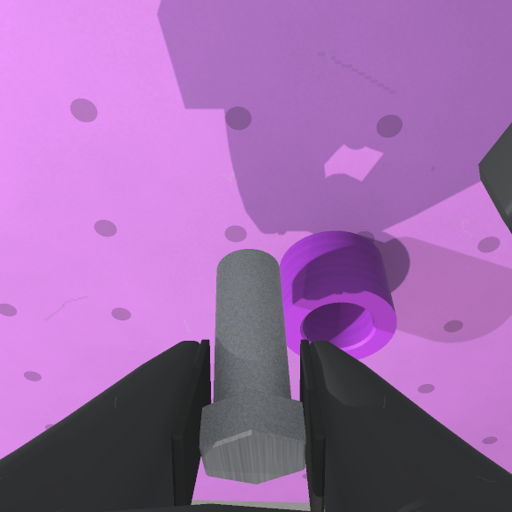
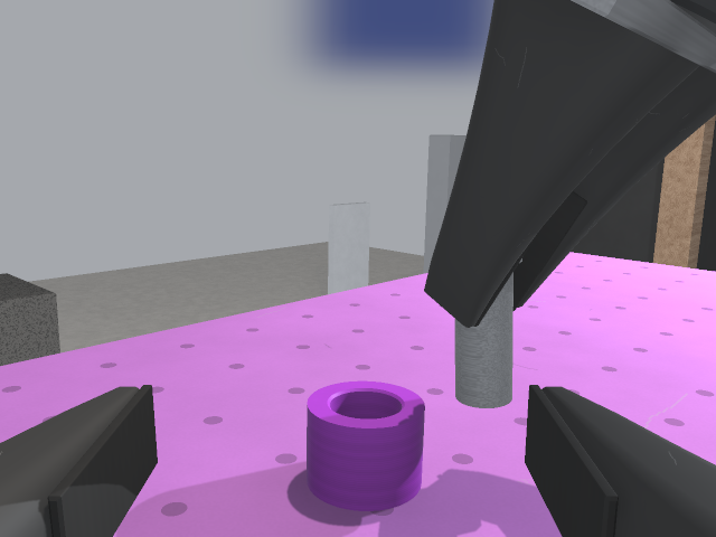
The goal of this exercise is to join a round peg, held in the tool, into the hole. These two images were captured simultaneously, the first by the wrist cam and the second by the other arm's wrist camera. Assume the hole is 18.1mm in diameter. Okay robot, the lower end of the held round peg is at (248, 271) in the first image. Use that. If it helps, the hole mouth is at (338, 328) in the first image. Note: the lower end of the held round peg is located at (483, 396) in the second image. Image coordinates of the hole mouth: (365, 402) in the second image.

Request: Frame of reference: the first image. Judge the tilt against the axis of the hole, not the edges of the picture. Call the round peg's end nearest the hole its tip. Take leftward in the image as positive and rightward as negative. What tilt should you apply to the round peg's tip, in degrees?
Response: -3°
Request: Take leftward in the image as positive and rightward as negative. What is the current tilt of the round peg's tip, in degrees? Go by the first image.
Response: 3°
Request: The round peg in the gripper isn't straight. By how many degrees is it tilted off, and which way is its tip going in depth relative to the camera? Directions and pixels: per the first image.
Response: 2°, tip toward the camera
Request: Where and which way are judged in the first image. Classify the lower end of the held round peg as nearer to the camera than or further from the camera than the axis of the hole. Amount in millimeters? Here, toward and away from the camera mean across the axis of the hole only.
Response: 22.3 mm nearer
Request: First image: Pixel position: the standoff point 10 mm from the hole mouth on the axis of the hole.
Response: (342, 360)
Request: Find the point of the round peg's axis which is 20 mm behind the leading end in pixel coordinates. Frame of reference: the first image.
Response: (250, 344)
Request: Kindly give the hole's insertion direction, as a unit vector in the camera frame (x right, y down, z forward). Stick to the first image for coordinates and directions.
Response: [0.00, -0.66, 0.75]
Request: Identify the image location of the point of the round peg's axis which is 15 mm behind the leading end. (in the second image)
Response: (483, 340)
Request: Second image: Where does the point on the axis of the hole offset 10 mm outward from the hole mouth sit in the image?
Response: (366, 364)
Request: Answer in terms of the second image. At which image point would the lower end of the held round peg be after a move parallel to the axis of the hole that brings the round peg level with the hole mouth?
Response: (483, 398)
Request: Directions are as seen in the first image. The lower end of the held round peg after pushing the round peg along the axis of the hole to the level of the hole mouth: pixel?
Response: (248, 269)
